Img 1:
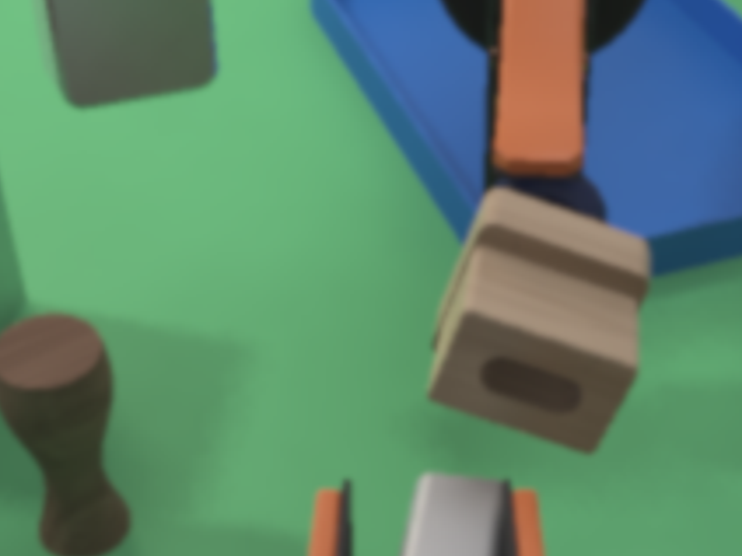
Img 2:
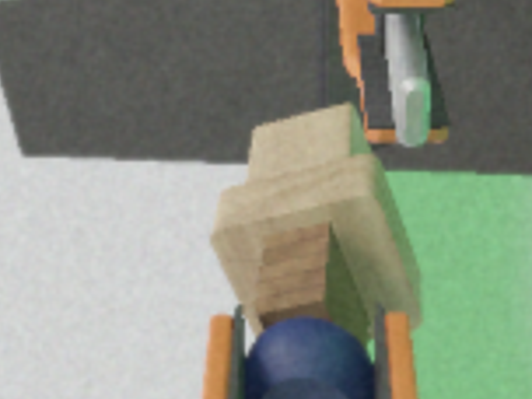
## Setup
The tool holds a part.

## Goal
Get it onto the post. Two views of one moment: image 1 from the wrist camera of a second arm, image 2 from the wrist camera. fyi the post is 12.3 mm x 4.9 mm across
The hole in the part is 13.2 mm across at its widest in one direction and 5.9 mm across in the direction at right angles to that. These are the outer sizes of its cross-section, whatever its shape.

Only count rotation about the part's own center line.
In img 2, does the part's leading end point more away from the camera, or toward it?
Away
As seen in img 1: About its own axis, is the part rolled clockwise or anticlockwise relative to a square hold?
Clockwise
